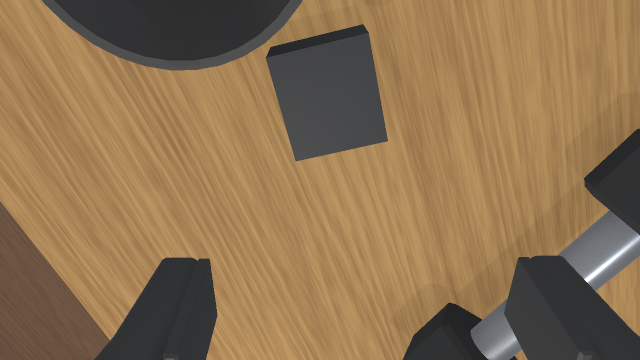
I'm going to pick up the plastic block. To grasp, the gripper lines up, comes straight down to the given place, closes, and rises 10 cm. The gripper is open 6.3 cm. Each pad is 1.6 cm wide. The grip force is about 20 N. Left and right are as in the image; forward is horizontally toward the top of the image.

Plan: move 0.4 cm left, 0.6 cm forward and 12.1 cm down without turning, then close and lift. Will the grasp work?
Yes
